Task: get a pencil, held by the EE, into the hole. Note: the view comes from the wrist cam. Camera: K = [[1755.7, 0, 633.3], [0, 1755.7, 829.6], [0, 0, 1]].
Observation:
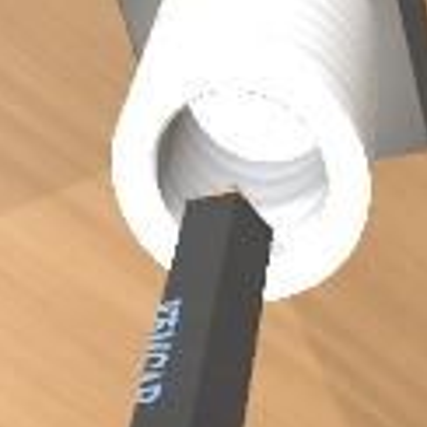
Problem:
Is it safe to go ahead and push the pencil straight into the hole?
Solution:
Yes. It's lined up and straight, so guide it straight in.
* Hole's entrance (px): [242, 181]
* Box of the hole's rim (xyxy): [154, 94, 327, 262]
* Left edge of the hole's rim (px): [155, 154]
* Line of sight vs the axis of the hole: 23°
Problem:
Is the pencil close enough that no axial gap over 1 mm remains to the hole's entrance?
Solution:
Yes
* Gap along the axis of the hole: 0.2 mm
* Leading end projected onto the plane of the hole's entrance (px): [234, 188]
